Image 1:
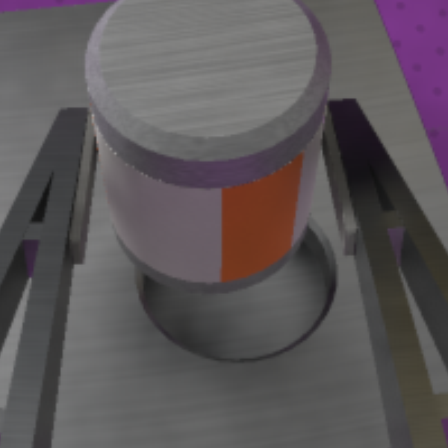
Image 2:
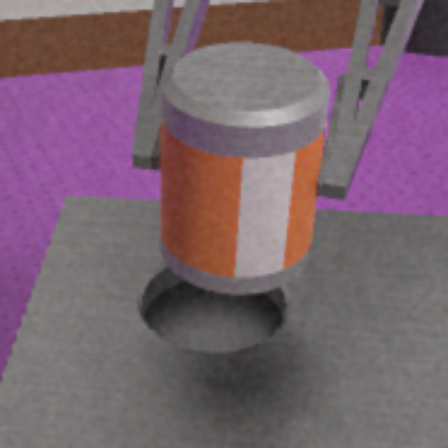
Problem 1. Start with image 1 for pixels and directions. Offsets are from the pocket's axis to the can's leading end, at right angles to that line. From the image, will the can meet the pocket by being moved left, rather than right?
No
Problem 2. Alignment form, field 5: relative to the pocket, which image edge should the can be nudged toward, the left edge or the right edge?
Right edge
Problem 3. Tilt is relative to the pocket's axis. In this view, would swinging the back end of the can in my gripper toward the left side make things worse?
Yes
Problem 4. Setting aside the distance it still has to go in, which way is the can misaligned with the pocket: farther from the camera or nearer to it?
Farther
